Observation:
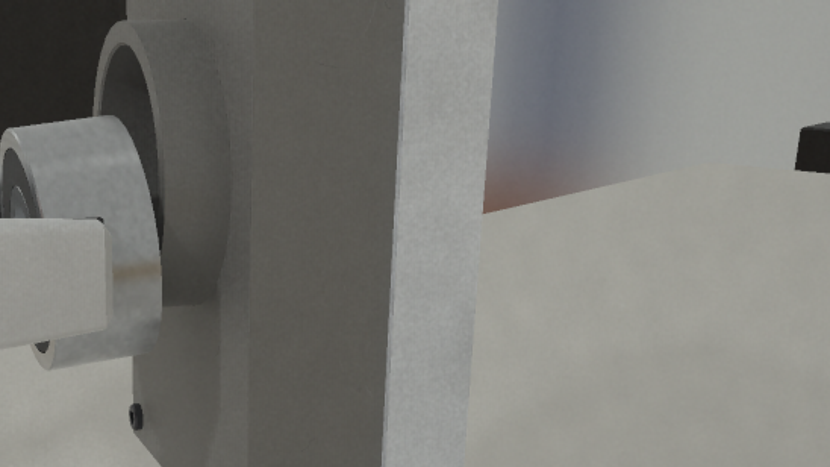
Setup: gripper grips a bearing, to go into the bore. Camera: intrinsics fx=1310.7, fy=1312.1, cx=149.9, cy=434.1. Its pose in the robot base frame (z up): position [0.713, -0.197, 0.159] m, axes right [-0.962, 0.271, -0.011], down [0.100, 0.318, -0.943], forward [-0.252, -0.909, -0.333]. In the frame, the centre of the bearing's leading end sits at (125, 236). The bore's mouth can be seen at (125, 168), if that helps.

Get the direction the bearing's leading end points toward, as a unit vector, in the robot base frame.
[-1.00, -0.02, 0.09]

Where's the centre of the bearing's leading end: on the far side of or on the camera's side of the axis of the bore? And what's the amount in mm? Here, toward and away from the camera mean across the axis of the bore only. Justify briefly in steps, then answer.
Leading end at (125, 236), bore at (125, 168)
Gap along the axis ≈ 2.0 mm
Pushed straight in, it lands at (136, 235)
Its miss has a component of 7.4 px towards the camera
Scale that way ≈ 1.45 px/mm
Offset = 7.4 / 1.45 = 5.1 mm
Answer: camera's side, 5.1 mm

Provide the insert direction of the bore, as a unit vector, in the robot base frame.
[-1.00, 0.00, 0.00]

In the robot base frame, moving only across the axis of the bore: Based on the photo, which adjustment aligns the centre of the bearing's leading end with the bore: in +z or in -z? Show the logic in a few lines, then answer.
Move down in the image ≈ -11.5 mm, along [0.00, 0.17, -0.99]
Move away from the camera ≈ 5.1 mm, along [0.00, -0.99, -0.17]
z: -11.5 × -0.99 + 5.1 × -0.17 = 10.5 mm
Answer: +z

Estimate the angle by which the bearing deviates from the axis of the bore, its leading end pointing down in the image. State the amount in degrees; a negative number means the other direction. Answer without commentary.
-5

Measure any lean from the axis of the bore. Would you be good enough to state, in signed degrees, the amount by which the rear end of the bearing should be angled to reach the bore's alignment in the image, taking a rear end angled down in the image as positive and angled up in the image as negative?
-5°

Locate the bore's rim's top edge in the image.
(118, 46)

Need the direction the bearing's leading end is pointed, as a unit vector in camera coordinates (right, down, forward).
[0.95, -0.19, 0.24]
